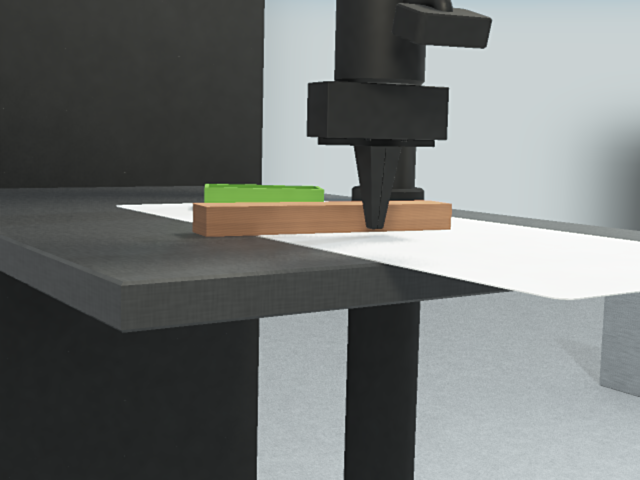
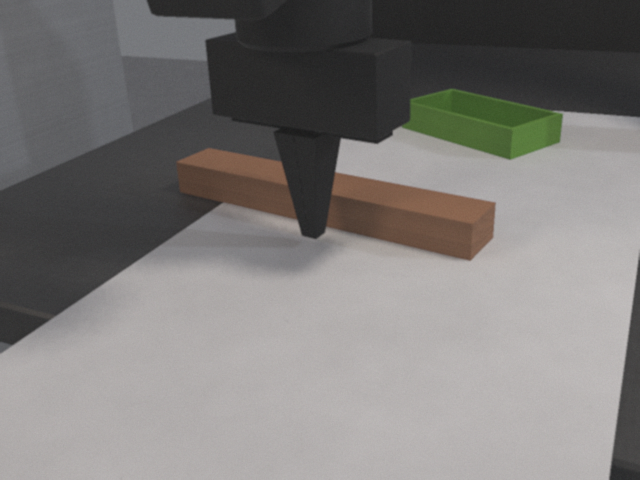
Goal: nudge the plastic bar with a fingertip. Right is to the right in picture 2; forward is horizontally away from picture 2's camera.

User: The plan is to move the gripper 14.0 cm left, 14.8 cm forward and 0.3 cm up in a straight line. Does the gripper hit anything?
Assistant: Yes.
